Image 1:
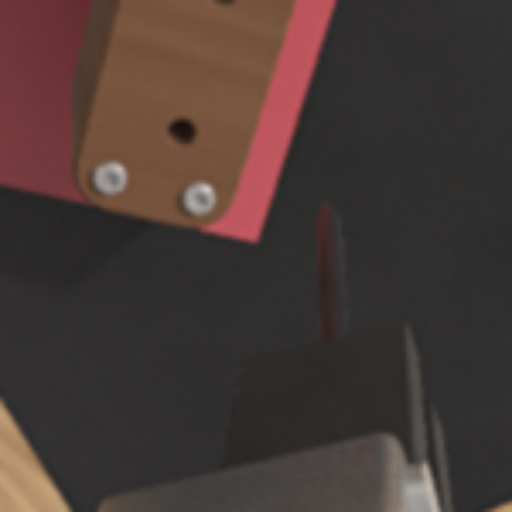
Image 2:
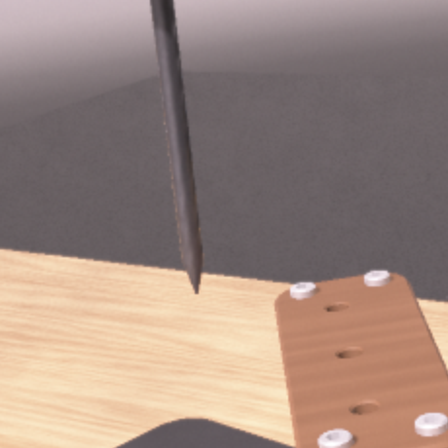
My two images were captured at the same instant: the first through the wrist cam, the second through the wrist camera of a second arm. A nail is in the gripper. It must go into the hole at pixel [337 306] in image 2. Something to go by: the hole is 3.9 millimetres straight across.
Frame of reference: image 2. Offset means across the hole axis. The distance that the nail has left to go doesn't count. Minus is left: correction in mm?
23 mm
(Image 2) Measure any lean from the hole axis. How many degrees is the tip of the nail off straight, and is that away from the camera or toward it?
9°, toward the camera
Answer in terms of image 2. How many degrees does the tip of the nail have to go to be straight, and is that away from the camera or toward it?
9°, away from the camera
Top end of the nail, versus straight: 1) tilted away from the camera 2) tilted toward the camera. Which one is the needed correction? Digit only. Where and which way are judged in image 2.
2
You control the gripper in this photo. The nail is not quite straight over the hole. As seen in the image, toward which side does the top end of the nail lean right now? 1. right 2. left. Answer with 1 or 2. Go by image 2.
1
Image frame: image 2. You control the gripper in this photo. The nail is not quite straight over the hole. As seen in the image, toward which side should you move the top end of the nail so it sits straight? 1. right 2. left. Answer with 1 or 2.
2
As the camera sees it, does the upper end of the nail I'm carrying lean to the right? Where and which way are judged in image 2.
Yes
